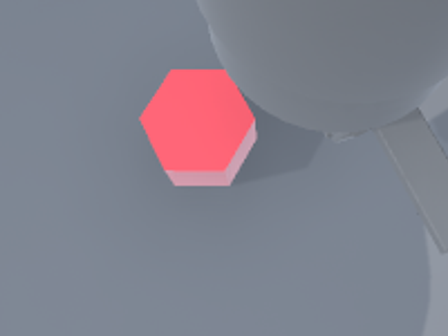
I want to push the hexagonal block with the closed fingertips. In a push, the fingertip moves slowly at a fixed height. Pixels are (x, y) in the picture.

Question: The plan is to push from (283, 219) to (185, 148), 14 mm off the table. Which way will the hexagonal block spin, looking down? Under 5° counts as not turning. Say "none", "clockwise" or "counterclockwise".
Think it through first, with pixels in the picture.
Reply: In the picture, it goes mostly left.
The center of mass is at (200, 129).
The push's line passes below the center of mass.
Pushing left, below the center of mass, turns it clockwise.
Answer: clockwise
